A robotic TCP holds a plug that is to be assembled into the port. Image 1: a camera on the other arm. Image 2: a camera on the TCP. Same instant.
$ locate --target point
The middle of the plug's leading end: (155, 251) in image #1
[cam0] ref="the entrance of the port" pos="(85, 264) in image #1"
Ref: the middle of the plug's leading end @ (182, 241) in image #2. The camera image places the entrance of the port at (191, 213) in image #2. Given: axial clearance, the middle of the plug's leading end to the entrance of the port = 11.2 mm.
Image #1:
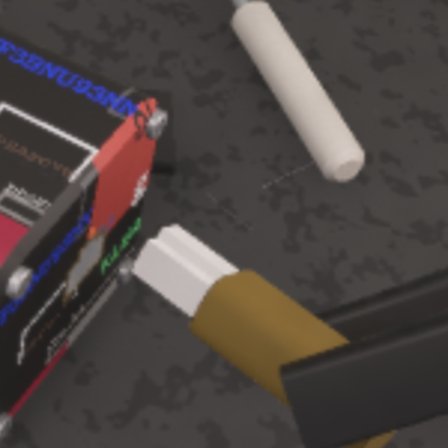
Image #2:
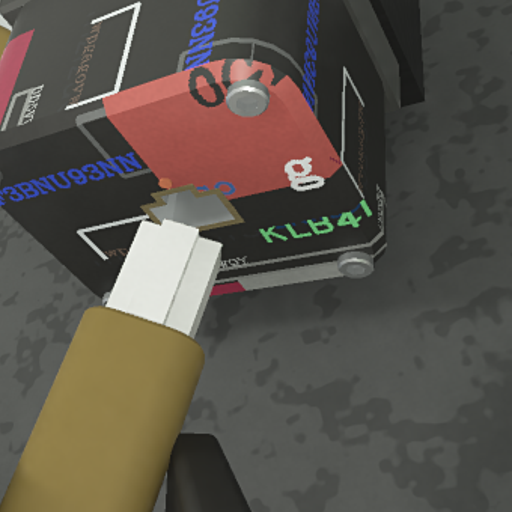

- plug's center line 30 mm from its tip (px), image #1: (286, 349)
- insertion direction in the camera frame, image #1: [-0.84, -0.41, 0.34]
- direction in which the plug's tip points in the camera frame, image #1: [-0.71, -0.52, 0.48]
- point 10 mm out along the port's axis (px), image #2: (183, 266)
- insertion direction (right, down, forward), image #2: [0.20, -0.80, 0.57]
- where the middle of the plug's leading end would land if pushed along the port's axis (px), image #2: (192, 181)
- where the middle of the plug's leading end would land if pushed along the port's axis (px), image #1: (101, 223)
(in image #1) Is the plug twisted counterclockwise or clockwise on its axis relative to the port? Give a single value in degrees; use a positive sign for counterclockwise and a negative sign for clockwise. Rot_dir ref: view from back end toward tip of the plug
-30
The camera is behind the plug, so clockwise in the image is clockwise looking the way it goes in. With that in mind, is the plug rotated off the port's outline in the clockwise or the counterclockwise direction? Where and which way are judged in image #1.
It's rotated off in the clockwise direction.
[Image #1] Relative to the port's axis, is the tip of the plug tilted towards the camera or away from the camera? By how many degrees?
away, 9°
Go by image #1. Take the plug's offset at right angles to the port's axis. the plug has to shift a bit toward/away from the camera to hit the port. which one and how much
away, 3.0 mm
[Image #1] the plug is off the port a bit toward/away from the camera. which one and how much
toward, 3.0 mm
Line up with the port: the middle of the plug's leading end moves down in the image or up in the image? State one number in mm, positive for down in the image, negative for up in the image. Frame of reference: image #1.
+7.7
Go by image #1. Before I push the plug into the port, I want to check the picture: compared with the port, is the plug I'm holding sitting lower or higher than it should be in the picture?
higher
